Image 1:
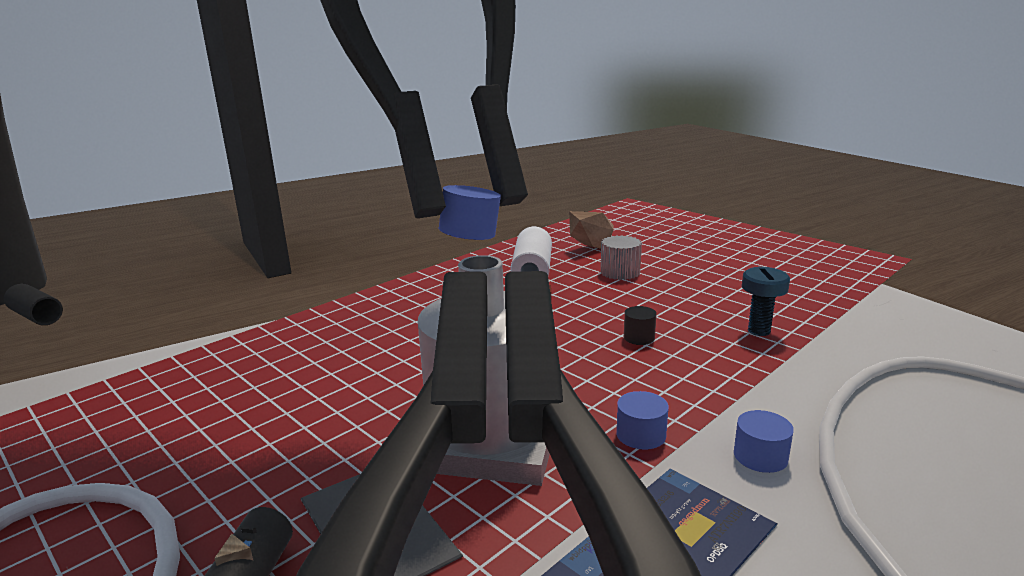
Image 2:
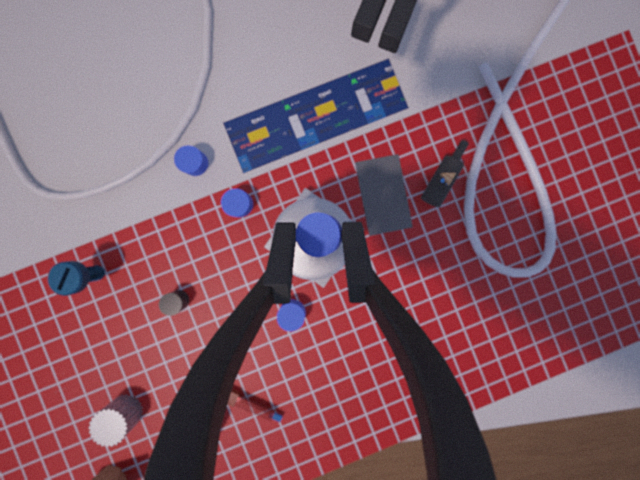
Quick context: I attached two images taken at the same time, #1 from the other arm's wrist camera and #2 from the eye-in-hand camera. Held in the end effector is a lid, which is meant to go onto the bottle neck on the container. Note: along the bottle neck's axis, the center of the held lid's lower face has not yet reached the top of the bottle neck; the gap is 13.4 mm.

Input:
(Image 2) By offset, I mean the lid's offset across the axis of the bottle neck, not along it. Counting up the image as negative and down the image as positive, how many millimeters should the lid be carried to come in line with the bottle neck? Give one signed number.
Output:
+2.8 mm
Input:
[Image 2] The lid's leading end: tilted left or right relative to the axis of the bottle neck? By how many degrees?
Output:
10.9° right
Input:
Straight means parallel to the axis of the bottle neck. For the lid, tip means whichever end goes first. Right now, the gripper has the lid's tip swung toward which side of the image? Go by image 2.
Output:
Right
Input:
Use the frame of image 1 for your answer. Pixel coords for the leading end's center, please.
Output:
(466, 232)
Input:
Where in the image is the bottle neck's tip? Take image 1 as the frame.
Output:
(480, 262)
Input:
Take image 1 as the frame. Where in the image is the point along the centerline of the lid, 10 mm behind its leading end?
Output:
(470, 204)
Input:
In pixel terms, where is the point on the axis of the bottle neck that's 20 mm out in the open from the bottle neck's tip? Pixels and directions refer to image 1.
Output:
(477, 210)
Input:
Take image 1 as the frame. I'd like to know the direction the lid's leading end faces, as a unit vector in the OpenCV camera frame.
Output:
[-0.14, 0.94, 0.31]
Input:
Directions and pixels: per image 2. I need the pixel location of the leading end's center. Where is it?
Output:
(323, 234)
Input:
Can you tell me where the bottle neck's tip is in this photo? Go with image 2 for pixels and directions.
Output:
(312, 239)
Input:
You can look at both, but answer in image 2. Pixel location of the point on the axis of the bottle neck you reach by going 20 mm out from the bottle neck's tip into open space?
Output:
(311, 240)
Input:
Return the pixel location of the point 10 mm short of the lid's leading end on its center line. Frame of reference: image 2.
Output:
(319, 234)
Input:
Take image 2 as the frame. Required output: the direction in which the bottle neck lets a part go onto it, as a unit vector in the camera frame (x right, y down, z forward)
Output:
[-0.02, 0.01, 1.00]
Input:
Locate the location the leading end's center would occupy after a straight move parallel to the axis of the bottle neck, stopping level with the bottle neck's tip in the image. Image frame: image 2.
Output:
(322, 234)
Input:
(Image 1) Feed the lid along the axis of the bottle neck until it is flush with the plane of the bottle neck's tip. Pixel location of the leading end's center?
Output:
(468, 267)
